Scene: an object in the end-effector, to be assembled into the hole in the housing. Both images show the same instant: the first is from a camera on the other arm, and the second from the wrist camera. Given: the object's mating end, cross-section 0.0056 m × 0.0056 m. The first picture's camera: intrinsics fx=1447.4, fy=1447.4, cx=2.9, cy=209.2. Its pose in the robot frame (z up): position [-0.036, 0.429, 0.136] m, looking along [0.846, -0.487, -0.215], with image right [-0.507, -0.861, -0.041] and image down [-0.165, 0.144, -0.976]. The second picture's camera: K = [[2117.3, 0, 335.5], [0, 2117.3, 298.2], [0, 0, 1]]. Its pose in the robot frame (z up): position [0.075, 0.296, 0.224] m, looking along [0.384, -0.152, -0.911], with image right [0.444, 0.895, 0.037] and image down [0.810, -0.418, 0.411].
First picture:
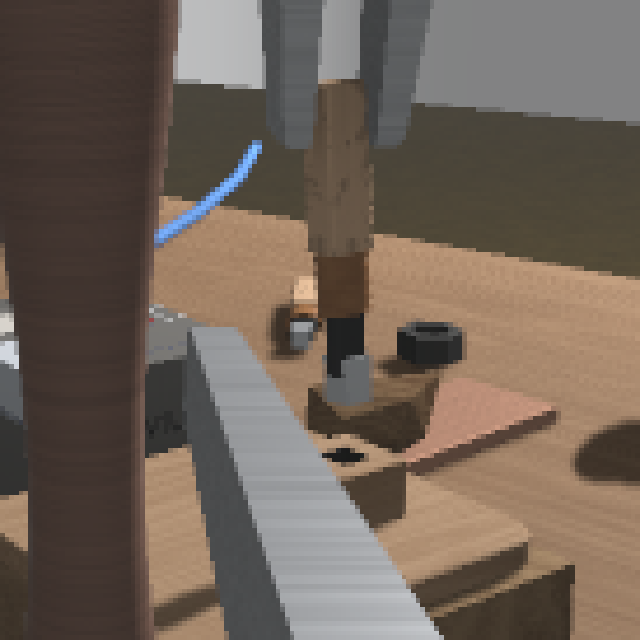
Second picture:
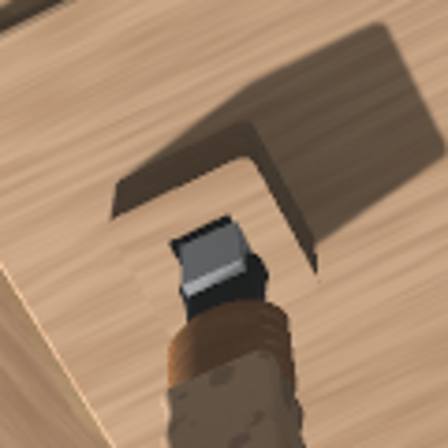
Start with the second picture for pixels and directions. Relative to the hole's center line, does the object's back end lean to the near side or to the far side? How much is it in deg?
3° to the far side

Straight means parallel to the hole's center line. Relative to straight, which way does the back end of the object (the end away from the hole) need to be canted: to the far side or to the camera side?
Camera side

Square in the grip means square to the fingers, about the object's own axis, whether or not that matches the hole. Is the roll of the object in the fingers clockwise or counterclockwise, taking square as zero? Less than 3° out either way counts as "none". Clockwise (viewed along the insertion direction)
counterclockwise

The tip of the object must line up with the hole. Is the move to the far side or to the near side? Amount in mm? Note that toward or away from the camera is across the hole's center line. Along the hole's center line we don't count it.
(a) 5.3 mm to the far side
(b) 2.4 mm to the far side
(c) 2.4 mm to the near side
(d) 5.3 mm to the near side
a

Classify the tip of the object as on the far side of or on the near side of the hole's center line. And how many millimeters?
5.3 mm to the near side

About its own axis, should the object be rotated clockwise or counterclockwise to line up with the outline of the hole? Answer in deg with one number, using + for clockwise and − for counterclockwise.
-2

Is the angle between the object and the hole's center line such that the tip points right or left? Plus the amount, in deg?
3° left

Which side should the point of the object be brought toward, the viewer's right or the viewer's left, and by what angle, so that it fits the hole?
The viewer's right, 3°
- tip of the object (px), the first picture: (348, 400)
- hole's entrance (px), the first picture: (345, 456)
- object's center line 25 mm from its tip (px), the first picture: (341, 259)
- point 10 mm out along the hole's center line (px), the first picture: (345, 403)
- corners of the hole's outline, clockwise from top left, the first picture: (319, 455), (345, 447), (371, 457), (344, 466)
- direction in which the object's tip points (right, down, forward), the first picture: [0.09, 0.98, 0.16]
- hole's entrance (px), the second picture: (214, 256)
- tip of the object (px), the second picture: (222, 257)
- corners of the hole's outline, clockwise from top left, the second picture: (169, 243), (228, 214), (258, 269), (200, 296)
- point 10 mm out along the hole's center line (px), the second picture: (212, 298)
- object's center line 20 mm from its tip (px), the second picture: (230, 365)
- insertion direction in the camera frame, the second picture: [-0.04, -0.41, 0.91]
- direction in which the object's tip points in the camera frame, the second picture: [-0.08, -0.46, 0.88]
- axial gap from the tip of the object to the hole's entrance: 12.6 mm
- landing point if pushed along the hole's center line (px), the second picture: (223, 205)
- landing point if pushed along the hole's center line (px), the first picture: (348, 468)
